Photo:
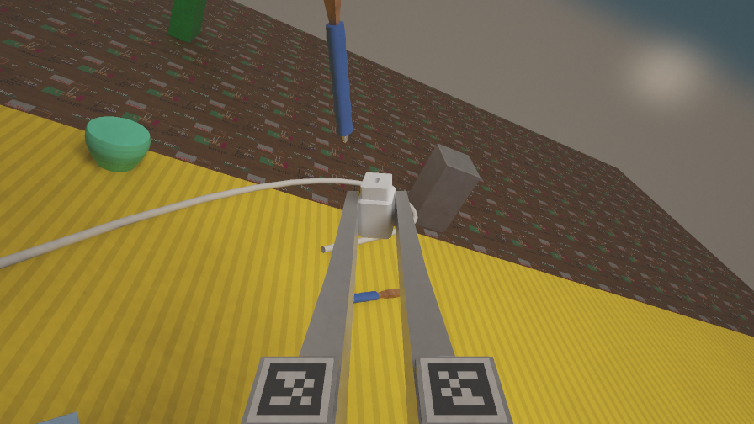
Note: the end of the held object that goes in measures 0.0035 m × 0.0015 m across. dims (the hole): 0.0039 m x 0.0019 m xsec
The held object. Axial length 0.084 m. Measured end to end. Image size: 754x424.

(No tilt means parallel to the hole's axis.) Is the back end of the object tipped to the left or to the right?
left
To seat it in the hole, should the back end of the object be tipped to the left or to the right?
right
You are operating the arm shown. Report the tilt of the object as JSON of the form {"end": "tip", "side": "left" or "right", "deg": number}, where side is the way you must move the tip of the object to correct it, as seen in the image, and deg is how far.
{"end": "tip", "side": "left", "deg": 2}
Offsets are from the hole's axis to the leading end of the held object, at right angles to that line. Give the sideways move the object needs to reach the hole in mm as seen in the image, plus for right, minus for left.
+12.3 mm
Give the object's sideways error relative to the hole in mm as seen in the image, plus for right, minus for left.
-12.3 mm
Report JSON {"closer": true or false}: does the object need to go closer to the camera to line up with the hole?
{"closer": true}
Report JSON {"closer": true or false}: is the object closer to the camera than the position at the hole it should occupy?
{"closer": false}
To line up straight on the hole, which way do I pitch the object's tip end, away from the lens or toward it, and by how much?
Toward the lens, 6°
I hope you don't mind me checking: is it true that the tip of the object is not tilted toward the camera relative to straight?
Yes
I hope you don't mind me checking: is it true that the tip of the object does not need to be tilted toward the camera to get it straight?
No
